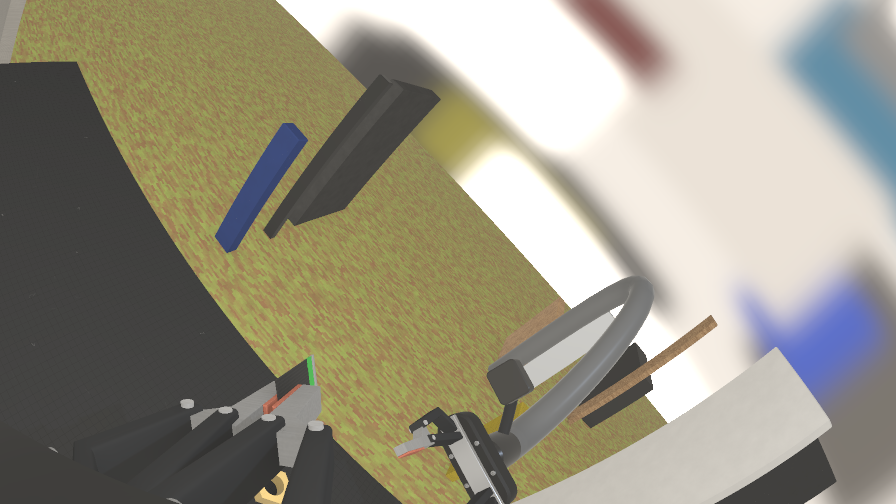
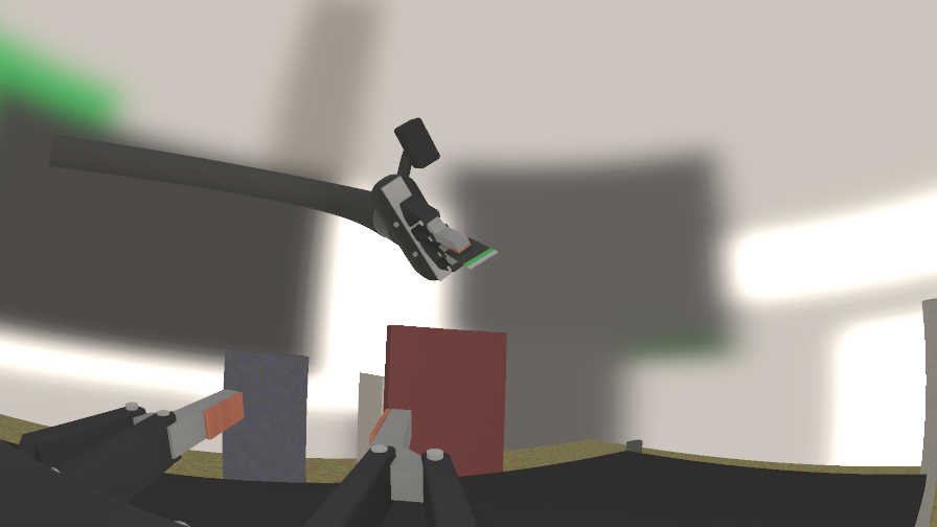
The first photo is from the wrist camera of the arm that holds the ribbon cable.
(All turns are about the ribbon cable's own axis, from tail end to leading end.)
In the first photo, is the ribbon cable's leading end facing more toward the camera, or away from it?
Away
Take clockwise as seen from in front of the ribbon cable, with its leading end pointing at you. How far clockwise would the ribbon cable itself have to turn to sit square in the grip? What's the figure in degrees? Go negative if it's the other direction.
-6
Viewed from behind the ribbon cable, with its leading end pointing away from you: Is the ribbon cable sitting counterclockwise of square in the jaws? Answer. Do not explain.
Yes
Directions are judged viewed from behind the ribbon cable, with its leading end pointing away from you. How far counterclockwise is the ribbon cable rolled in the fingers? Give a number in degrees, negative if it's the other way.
6
